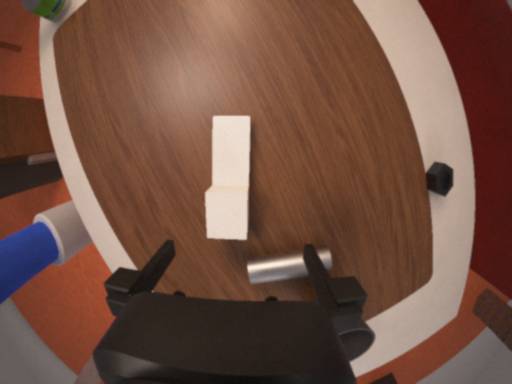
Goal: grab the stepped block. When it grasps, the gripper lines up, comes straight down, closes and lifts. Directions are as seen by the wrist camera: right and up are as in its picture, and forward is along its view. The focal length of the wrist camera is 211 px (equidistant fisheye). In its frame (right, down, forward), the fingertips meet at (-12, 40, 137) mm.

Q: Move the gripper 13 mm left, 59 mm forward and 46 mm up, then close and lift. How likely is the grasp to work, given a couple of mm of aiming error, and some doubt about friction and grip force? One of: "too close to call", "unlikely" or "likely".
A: likely
